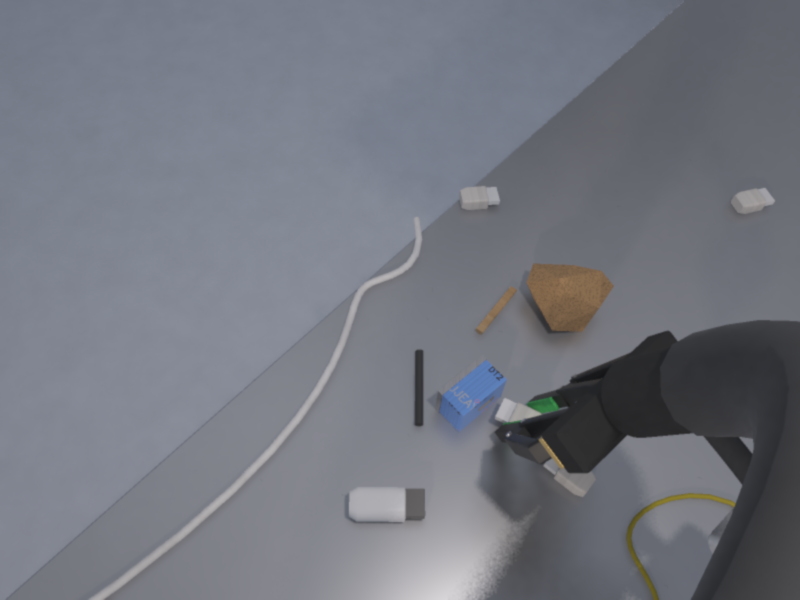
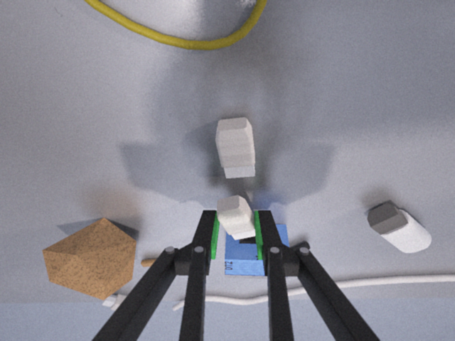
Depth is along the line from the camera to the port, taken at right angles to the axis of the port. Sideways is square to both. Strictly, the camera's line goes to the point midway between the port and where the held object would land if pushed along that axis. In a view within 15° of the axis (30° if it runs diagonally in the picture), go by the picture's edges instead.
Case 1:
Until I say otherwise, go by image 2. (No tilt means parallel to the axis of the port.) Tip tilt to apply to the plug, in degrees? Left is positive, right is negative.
+20°
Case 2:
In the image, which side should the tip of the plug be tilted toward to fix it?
Left
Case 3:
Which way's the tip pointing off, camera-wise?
Away from the camera.
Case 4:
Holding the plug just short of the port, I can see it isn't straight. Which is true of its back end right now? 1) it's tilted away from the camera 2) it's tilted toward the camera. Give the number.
2
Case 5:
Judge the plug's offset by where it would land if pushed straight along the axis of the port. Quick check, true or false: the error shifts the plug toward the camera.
True
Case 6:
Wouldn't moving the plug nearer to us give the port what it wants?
No
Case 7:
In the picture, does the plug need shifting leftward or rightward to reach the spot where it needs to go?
It needs shifting rightward.
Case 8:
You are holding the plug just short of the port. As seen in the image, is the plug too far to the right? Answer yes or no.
No
